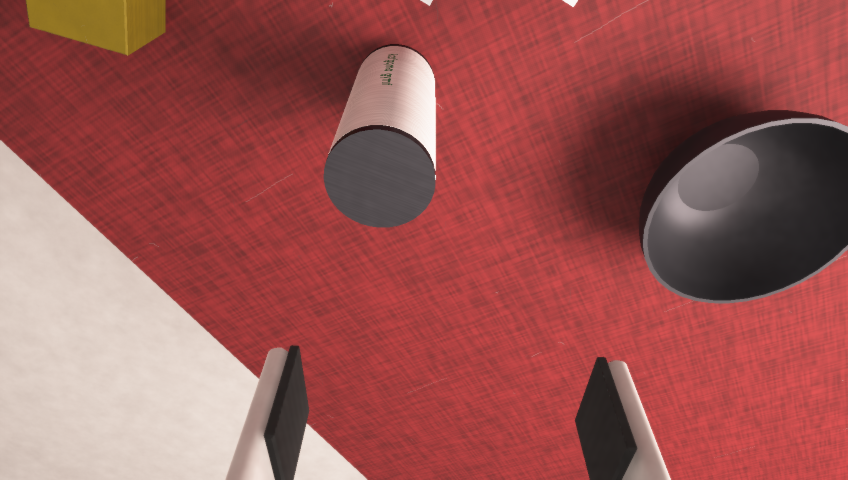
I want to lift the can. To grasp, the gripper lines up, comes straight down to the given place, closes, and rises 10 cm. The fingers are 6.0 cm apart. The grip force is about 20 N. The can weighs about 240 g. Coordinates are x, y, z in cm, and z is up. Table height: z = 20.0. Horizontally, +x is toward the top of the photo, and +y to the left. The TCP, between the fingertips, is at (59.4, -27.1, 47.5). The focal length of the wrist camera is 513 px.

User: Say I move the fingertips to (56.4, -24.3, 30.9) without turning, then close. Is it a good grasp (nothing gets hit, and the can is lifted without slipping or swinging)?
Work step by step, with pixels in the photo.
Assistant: Open fingertips: (325, 153) and (442, 158)
Their height above the table: 10.9 cm
Way in: clear.
The fingers overlap it by 2.5 cm from their tips.
Width at the pads: 5.2 cm
Once gripped, the pads press on it head-on.
Weight: about 240 g
Center of mass: (389, 123), 0.1 cm horizontally from the middle of where it's gripped
The pads can hold that.
Answer: Yes.
